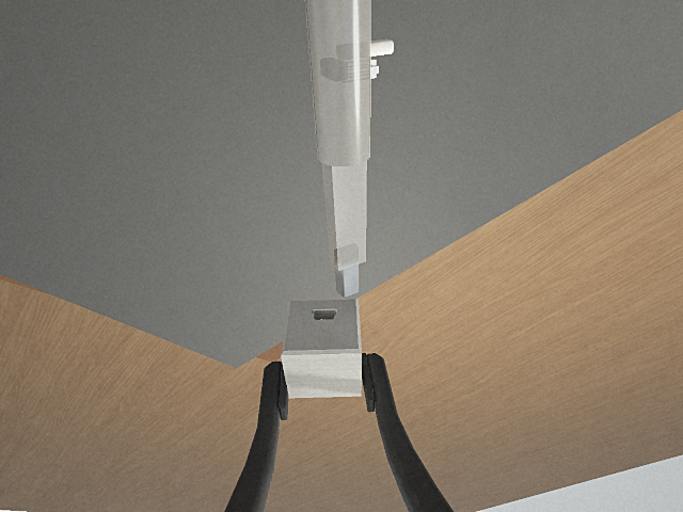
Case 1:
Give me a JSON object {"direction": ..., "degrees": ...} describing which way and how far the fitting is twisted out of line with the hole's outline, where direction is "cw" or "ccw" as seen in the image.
{"direction": "ccw", "degrees": 26}
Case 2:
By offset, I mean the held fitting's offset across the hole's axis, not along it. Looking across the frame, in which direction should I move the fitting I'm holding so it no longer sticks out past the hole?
To the left.
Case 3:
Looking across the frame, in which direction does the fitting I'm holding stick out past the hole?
To the right.
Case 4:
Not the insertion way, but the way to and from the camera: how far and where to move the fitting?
1.6 mm closer to the camera
